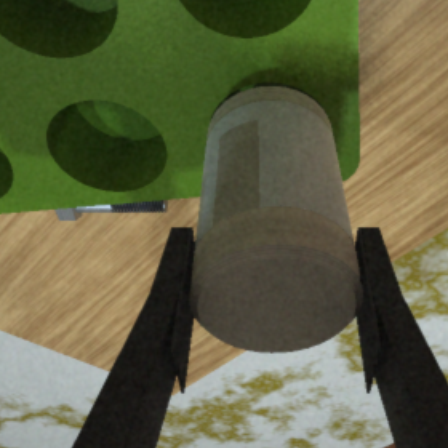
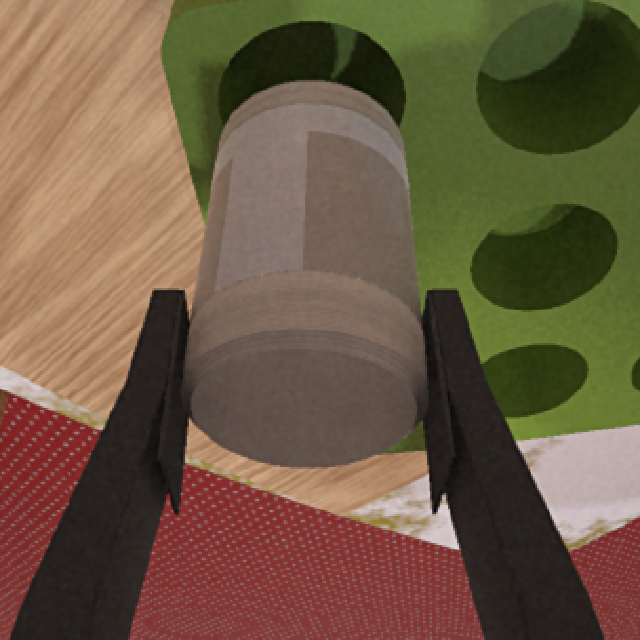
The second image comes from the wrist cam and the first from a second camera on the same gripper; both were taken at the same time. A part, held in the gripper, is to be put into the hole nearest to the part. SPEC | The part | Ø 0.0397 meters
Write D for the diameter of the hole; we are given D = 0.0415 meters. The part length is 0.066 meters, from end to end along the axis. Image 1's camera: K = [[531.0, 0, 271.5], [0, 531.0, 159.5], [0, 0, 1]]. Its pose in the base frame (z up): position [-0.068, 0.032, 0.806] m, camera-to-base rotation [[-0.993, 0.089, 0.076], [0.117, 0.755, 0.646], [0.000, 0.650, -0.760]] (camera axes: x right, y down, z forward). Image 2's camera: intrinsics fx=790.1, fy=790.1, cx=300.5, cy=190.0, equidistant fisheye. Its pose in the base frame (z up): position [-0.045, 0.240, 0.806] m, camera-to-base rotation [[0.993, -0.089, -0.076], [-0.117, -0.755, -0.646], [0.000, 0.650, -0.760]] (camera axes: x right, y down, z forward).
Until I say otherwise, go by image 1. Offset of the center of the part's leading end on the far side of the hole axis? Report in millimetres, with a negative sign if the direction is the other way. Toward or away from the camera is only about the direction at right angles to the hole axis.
-6.3

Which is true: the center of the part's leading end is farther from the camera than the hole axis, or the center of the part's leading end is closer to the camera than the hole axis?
Closer

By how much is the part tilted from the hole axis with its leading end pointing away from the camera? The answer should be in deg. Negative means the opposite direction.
1

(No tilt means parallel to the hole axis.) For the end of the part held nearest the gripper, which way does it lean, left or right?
right

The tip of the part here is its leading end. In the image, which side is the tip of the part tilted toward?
Left

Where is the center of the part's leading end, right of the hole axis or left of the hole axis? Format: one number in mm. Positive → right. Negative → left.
0.1
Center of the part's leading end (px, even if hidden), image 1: (269, 135)
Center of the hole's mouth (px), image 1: (269, 134)
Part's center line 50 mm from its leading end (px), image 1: (274, 256)
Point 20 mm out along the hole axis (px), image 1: (269, 173)
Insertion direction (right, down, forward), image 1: [0.00, -0.65, 0.76]
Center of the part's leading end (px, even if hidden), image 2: (311, 151)
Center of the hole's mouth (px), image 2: (311, 103)
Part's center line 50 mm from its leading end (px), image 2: (306, 337)
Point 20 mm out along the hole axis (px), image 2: (312, 159)
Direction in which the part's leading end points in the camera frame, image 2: [0.03, -0.67, 0.74]
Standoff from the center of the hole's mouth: 9.1 mm
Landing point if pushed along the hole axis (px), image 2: (311, 126)
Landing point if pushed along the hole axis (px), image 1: (269, 119)

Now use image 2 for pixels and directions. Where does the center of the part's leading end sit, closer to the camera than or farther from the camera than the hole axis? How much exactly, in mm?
Farther, 6.3 mm
